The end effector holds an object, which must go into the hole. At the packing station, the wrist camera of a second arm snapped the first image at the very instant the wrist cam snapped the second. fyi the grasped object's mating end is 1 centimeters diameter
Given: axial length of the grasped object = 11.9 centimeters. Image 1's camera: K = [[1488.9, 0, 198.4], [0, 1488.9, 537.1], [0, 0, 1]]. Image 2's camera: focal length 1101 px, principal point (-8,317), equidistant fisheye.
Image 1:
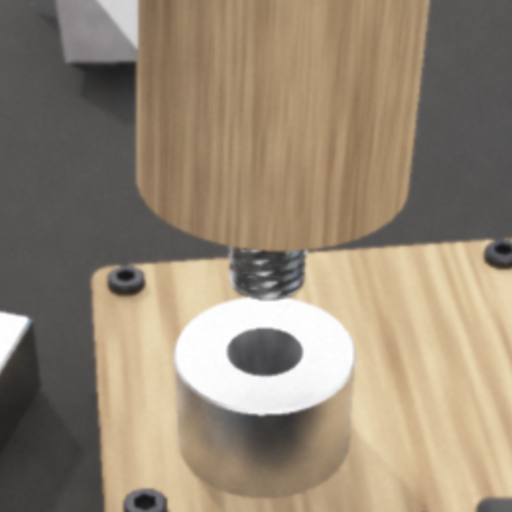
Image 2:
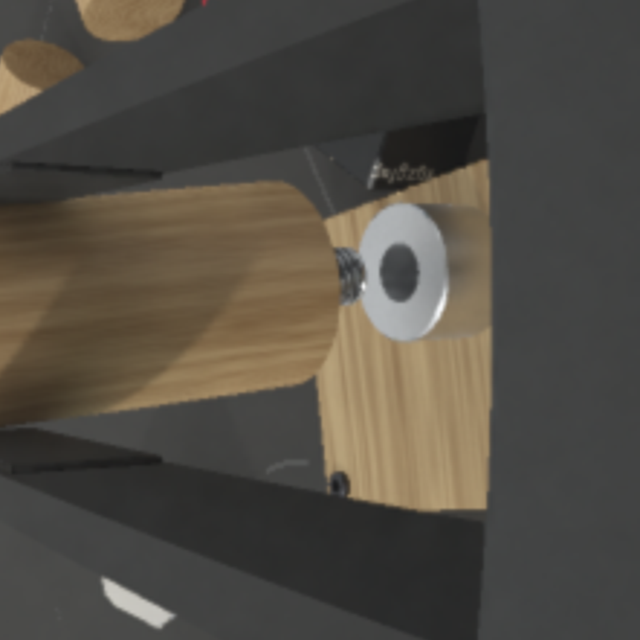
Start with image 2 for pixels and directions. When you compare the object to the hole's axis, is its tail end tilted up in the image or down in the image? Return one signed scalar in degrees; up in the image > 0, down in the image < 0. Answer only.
-4
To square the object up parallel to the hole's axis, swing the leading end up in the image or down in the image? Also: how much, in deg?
down, 4°
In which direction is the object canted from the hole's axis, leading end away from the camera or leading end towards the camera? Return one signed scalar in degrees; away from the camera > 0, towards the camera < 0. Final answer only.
-2
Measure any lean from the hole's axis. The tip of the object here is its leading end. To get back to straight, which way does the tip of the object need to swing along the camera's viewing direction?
Away from the camera
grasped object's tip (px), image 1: (266,282)
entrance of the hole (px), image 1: (264,351)
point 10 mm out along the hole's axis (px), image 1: (265,290)
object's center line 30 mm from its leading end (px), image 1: (279,58)
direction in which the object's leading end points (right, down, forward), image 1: [-0.02, 0.74, 0.67]
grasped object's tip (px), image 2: (350,275)
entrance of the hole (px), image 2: (399,272)
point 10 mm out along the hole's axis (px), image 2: (356,273)
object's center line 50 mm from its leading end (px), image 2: (82,306)
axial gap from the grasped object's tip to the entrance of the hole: 11.2 mm
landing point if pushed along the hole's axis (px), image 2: (398,273)
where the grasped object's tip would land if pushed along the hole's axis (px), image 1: (265,350)
